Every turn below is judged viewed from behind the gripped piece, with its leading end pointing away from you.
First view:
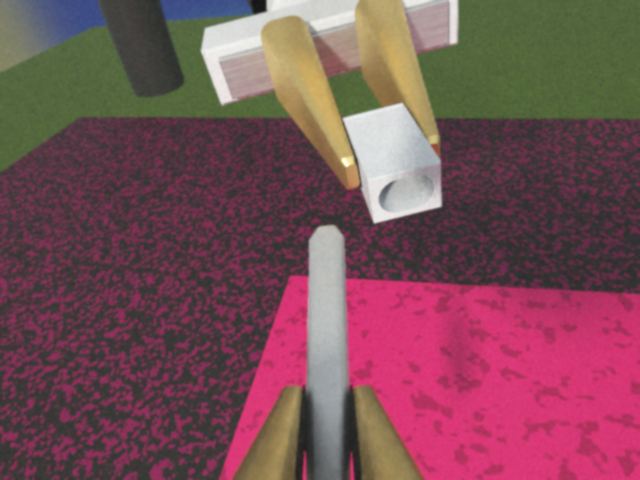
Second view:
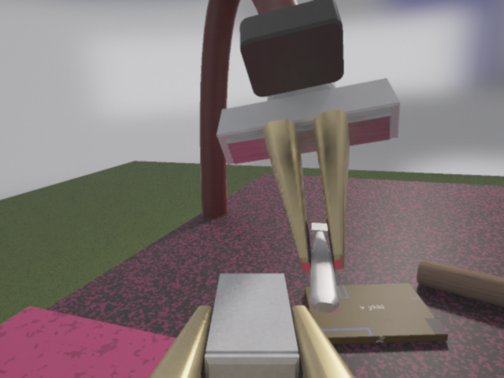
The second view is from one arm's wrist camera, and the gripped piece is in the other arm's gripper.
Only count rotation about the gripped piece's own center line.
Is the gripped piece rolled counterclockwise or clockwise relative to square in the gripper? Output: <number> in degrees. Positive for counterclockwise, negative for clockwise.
11
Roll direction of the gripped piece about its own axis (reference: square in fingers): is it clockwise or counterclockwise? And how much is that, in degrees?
counterclockwise, 11°
